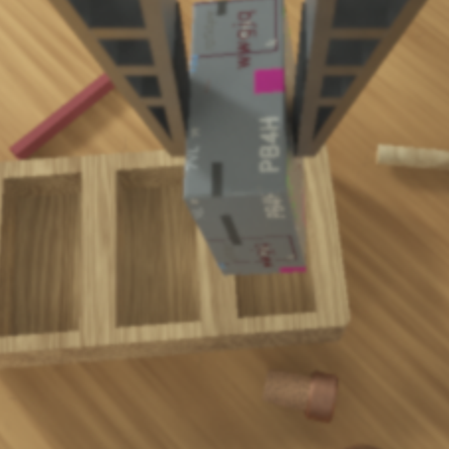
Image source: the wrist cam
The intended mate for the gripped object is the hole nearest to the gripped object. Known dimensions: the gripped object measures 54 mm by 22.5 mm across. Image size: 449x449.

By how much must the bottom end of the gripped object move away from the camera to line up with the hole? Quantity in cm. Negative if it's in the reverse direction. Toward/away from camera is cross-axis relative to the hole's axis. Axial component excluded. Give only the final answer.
1.1
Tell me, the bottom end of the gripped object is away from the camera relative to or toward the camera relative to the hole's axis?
toward
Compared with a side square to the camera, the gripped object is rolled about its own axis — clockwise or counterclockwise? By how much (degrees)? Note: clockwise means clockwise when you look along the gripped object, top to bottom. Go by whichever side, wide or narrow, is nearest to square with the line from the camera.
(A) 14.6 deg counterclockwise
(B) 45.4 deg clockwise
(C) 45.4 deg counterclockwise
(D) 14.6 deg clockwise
D
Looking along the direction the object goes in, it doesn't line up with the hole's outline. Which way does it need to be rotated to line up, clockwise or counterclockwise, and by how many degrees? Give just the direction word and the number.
counterclockwise 4.6
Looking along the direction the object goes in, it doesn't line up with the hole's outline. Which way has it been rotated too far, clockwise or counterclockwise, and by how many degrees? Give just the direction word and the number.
clockwise 4.6
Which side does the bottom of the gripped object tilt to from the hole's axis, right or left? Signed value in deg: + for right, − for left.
8.3
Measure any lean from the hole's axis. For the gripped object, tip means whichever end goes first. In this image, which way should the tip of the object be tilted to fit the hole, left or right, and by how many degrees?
Left, 8.3 degrees
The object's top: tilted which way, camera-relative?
Away from the camera.
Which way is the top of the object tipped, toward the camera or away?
away
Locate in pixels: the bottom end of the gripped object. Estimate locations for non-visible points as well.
x=264, y=184
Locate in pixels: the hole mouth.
x=272, y=233
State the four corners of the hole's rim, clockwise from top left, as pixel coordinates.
x=226, y=161, x=303, y=156, x=321, y=311, x=237, y=318
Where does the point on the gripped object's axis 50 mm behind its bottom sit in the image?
x=236, y=89
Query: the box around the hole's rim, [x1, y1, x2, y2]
[226, 156, 321, 318]
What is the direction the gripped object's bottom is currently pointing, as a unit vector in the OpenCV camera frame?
[0.14, 0.48, 0.87]
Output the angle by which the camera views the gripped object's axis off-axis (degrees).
27.2 deg
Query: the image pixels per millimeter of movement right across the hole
2.7
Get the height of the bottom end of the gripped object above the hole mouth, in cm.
7.2 cm
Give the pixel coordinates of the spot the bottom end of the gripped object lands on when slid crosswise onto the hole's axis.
x=277, y=149
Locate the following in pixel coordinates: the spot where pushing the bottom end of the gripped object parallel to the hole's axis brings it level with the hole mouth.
x=262, y=261
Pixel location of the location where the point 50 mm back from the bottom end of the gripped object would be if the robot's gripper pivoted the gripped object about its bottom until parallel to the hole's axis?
x=267, y=97
